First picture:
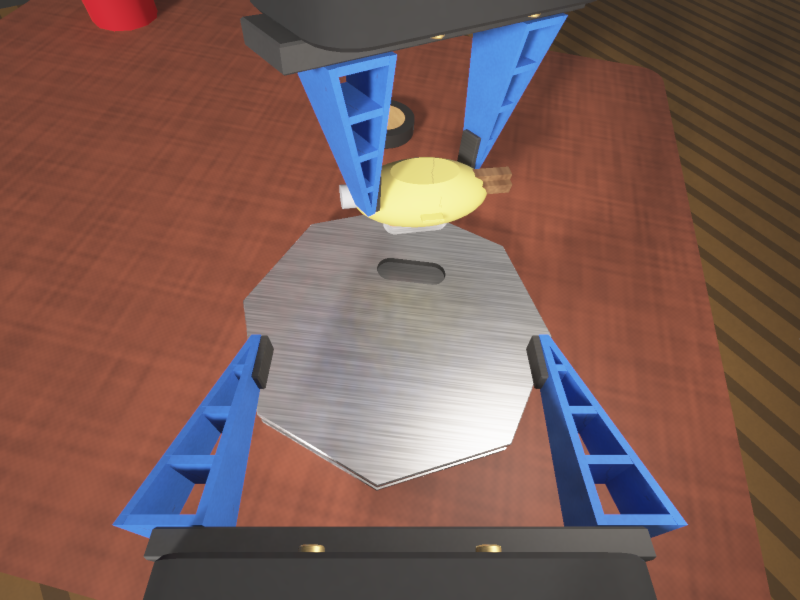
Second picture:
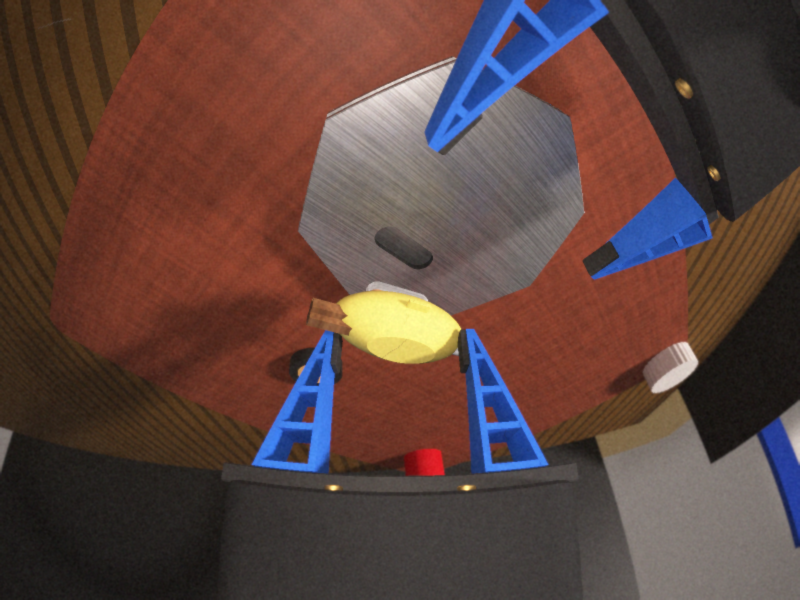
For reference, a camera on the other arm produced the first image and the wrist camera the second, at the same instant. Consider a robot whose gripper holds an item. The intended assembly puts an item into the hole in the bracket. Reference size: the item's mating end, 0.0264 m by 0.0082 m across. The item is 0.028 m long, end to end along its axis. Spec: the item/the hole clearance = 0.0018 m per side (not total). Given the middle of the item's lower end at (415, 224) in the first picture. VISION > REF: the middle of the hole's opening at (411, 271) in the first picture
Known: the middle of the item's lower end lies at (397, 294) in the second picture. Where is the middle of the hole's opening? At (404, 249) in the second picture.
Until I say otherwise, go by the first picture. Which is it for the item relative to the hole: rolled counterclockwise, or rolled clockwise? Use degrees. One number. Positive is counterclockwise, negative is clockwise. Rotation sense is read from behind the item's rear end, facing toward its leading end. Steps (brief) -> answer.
Across its leading end, its midline runs from (385, 227) to (443, 221)
Matched to the hole, that would run from (384, 220) to (445, 229)
So it's rolled about 18° counterclockwise
Answer: 18
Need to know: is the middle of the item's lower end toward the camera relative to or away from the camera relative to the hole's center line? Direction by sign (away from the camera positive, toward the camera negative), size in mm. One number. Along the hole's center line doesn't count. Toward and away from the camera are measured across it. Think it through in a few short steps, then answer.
The first picture: leading end at (415, 224), hole at (411, 271)
The second picture: leading end at (397, 294), hole at (404, 249)
Let g be the gap along the axis, d the offset away from the first picture's camera, and s the offset to the right in the first picture
s ≈ -1.0 mm
In the first picture it looks 18.8 mm out along the axis: 0.59 g + 0.81 d = 18.8
In the second picture it looks -5.8 mm across the axis (right is positive): -0.79 d - 0.62 s = -5.8
Solving: g = 20.7 mm, d = 8.1 mm
Answer: 8.1
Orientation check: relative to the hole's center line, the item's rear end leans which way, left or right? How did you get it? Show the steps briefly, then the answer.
Leading end at (415, 224)
20 mm back along its center line: (422, 187)
If it were straight, that would be at (419, 187)
The difference has a component of 2.4 px right
At about 2.73 px/mm, that's 2.4 / 2.73 = 0.9 mm
Its rear end leans asin(0.9 / 20) = 3° that way, so its leading end points left
Answer: right
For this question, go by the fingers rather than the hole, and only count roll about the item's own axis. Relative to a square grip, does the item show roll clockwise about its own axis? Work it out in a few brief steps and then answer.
Across its leading end, its midline runs from (385, 227) to (443, 221)
Square in the fingers, that would run from (390, 237) to (438, 212)
So it's rolled about 24° clockwise
Answer: yes
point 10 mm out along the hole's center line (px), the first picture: (413, 257)
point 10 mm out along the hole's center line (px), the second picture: (407, 264)
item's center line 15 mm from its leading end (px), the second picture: (399, 322)
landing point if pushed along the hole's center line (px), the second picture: (393, 261)
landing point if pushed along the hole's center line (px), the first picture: (410, 256)
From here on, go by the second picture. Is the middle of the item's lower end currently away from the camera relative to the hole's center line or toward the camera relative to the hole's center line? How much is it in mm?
6.0 mm away
